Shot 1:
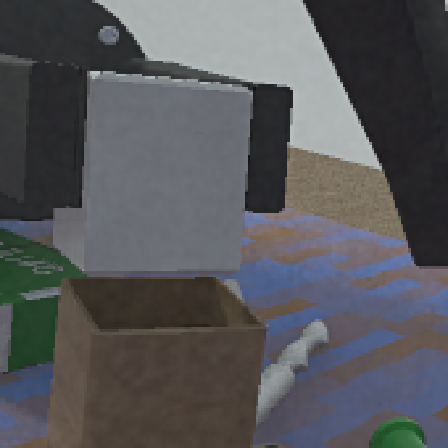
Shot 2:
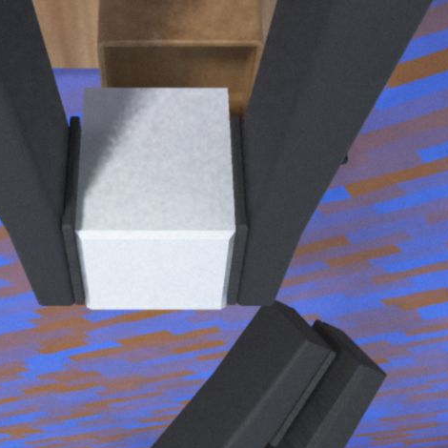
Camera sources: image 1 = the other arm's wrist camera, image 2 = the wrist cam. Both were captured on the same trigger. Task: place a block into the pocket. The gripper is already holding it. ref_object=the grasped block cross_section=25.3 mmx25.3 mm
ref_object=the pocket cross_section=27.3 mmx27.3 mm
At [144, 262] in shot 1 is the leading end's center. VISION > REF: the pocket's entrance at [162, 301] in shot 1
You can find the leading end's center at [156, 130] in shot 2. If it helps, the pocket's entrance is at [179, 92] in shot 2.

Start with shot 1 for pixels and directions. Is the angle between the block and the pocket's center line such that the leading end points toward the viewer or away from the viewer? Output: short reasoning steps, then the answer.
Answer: If it were straight, the block would be seen about 73° from end-on
It's seen about 80° from end-on
Its back end leans 80 - 73 = 7° away from the viewer, so its leading end points toward the viewer
=> toward
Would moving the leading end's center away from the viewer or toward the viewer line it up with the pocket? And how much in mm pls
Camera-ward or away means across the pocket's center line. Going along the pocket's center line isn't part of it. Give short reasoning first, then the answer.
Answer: Shot 1: leading end at [144, 262], pocket at [162, 301]
Shot 2: leading end at [156, 130], pocket at [179, 92]
Let g be the gap along the axis, d the offset away from shot 1's camera, and s the offset to the right in shot 1
s ≈ -3.8 mm
In shot 1 it looks 6.4 mm out along the axis: 0.95 g + 0.32 d = 6.4
In shot 2 it looks 7.0 mm out along the axis: 0.81 g - 0.56 d + 0.18 s = 7.0
Solving: g = 7.6 mm, d = -2.7 mm
=> away, 2.7 mm
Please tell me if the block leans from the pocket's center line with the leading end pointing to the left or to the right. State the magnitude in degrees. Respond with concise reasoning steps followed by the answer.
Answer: Leading end at [144, 262]
30 mm back along its center line: [154, 89]
If it were straight, that would be at [161, 92]
The difference has a component of 6.9 px to the left
At about 6.24 px/mm, that's 6.9 / 6.24 = 1.1 mm
Its back end leans asin(1.1 / 30) = 2° that way, so its leading end points to the right
=> right, 2 degrees
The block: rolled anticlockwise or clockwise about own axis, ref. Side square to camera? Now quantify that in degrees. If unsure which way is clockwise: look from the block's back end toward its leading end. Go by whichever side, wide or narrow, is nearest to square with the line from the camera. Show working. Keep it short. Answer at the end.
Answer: Across its leading end, its midline runs from [72, 263] to [210, 262]
Square to the camera, that would run from [71, 259] to [213, 265]
So it's rolled about 15° anticlockwise
=> anticlockwise, 15 degrees
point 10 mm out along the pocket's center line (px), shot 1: [168, 247]
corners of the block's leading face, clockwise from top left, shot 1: [59, 250], [190, 251], [232, 274], [88, 276]
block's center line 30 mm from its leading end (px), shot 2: [155, 266]
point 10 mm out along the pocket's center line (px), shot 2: [179, 136]
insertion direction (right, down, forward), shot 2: [0.00, -0.91, 0.42]
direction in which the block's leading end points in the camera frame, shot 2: [0.00, -0.85, 0.52]
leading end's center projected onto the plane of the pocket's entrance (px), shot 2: [156, 97]
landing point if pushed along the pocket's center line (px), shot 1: [139, 304]
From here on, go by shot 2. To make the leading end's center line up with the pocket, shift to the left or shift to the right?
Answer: right
